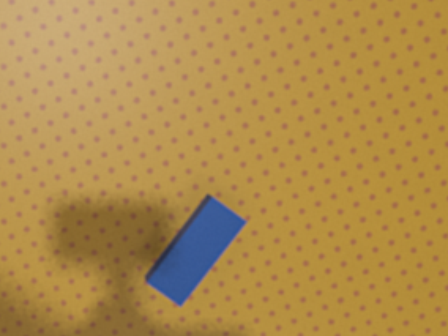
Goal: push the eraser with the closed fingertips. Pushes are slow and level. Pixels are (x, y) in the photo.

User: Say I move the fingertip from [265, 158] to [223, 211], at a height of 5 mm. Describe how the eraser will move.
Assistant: It slides along with almost no turn.
